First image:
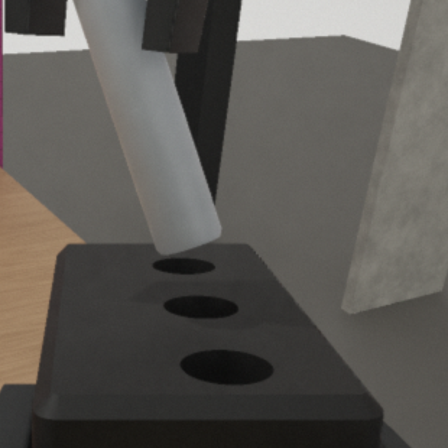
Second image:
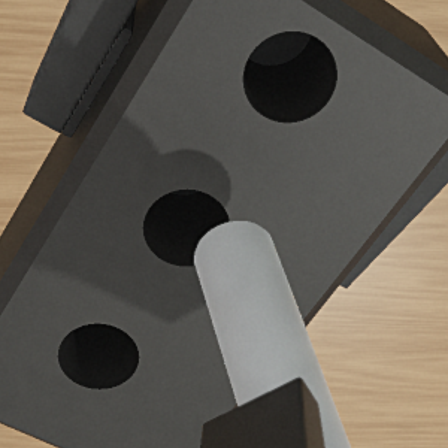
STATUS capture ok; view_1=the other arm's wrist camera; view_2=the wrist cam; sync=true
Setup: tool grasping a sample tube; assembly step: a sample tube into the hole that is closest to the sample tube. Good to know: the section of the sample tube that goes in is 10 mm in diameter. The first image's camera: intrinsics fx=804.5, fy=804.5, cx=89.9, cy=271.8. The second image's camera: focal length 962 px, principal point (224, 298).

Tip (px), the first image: (190, 245)
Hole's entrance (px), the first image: (200, 306)
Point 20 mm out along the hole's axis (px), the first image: (205, 181)
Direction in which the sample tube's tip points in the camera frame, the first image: [0.33, 0.94, 0.10]
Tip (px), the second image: (231, 246)
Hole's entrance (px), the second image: (186, 228)
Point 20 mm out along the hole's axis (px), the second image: (190, 308)
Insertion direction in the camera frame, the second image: [-0.06, -0.53, 0.84]
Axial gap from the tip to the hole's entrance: 11.4 mm
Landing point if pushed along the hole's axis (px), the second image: (226, 205)
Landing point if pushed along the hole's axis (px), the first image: (188, 318)

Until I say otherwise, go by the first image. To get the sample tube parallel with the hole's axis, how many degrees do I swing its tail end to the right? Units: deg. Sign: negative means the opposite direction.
20

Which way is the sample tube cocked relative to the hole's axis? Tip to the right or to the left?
Right

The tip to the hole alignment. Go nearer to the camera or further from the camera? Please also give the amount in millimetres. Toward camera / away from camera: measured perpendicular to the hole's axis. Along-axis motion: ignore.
Further, 6.1 mm

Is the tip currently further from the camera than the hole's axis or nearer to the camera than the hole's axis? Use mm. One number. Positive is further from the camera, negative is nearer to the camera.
-6.1

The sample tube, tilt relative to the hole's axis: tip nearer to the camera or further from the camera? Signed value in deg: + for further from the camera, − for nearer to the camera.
-7

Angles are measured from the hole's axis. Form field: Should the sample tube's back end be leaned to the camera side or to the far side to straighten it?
The back end should be leaned 7° to the camera side.
